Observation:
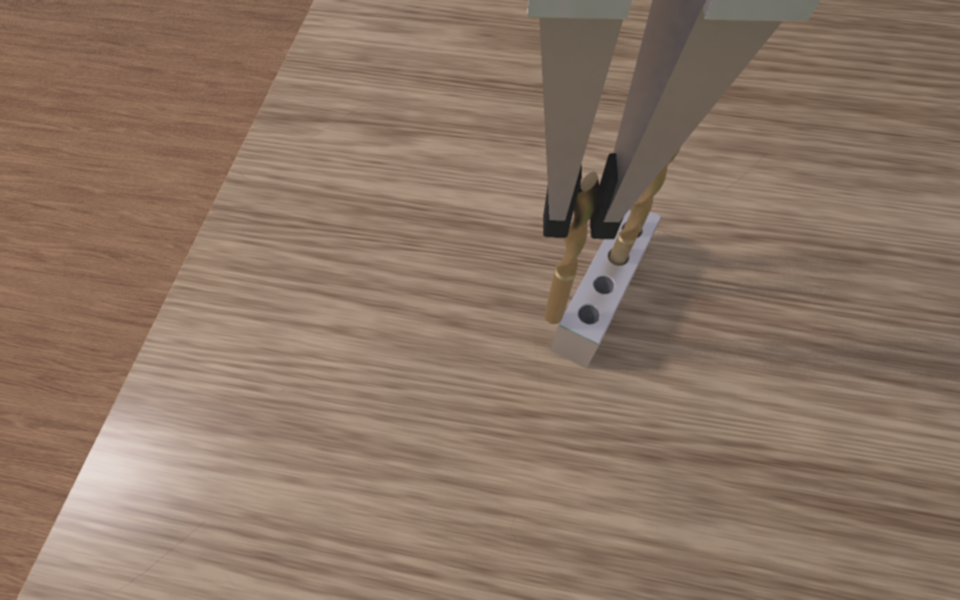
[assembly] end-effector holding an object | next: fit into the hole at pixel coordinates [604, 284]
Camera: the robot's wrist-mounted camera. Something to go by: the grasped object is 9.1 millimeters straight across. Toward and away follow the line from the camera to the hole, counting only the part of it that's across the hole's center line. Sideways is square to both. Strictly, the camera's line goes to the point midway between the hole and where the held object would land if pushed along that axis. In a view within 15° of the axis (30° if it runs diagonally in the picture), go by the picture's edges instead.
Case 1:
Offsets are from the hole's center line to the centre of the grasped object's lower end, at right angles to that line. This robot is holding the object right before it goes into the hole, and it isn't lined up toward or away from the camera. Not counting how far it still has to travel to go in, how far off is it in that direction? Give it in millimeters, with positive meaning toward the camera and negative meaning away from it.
+29.2 mm
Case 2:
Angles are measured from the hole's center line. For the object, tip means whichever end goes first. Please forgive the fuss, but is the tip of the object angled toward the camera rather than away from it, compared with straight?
Yes
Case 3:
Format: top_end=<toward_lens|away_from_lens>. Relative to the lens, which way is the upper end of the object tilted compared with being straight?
top_end=away_from_lens
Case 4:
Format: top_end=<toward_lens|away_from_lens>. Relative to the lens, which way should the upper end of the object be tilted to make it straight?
top_end=toward_lens
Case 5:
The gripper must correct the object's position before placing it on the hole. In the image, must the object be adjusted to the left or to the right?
To the right
